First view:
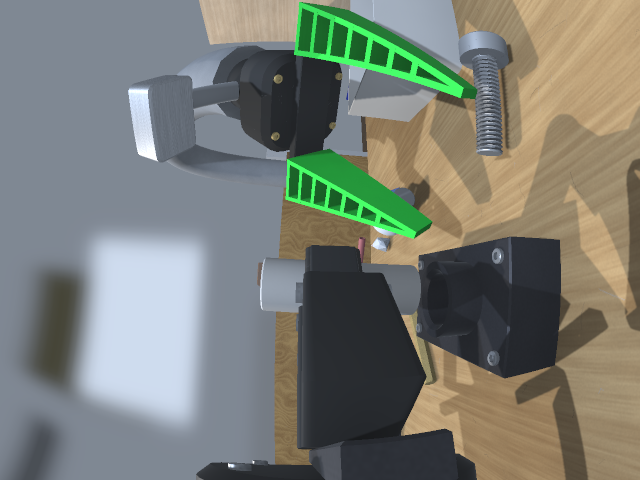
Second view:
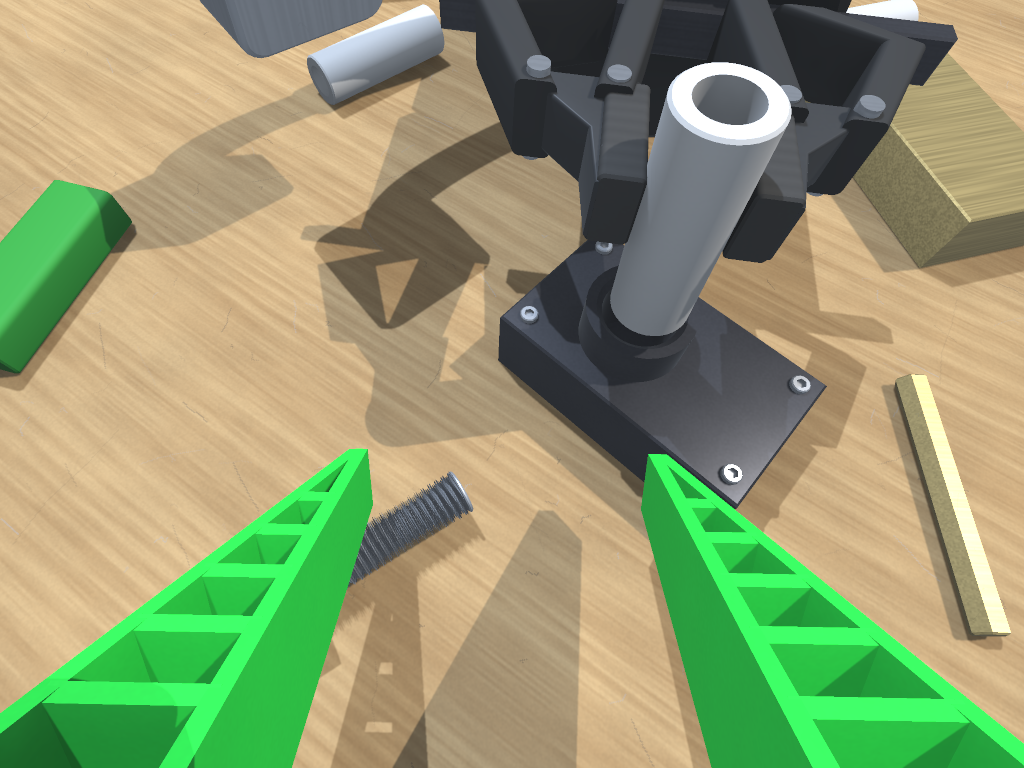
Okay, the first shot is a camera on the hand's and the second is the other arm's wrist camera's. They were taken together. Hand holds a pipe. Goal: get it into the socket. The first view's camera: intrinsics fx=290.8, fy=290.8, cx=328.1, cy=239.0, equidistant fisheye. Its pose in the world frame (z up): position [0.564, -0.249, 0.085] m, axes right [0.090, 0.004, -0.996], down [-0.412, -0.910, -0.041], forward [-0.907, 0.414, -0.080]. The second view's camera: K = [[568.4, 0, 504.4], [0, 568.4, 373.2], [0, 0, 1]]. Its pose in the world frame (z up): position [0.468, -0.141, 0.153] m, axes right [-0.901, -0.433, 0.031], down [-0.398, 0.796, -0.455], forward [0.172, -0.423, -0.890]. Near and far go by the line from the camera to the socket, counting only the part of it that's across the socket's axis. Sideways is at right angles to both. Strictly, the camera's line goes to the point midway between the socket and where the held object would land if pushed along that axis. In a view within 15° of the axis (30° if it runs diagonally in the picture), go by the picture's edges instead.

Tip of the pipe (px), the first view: (410, 290)
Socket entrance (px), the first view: (434, 299)
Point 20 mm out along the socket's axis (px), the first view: (382, 300)
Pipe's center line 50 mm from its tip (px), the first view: (270, 284)
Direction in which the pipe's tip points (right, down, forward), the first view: [0.99, 0.06, 0.10]
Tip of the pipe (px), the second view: (649, 302)
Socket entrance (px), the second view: (642, 308)
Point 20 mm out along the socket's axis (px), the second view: (665, 257)
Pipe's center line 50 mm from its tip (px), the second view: (724, 113)
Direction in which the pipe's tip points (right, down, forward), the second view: [0.00, 0.46, 0.89]
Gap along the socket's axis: 8.7 mm
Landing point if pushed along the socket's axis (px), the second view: (640, 322)
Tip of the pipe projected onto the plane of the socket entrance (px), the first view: (432, 289)

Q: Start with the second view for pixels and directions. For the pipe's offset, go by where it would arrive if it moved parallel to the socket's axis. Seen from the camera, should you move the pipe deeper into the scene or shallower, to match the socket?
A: Deeper

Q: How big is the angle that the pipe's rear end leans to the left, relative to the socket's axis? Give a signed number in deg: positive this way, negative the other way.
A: 2

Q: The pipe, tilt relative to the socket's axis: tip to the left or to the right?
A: Right
